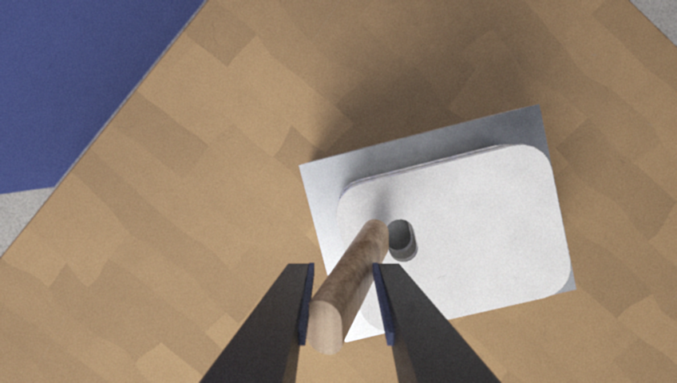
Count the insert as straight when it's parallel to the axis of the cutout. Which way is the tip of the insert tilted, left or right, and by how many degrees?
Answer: Right, 18 degrees
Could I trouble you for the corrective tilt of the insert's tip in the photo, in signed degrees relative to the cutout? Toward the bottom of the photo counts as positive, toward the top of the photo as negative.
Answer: +12°
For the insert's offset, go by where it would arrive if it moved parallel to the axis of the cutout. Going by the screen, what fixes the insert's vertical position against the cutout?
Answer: Bring it lower
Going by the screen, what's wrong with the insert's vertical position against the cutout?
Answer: It's high
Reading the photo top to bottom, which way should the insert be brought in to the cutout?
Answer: Toward the bottom
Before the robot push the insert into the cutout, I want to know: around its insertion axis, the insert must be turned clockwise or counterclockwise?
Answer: Counterclockwise
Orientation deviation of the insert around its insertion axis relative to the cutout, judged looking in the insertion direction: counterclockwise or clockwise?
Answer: clockwise
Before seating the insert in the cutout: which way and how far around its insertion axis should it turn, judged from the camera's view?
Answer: counterclockwise 14°
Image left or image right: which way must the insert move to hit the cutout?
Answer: Image right
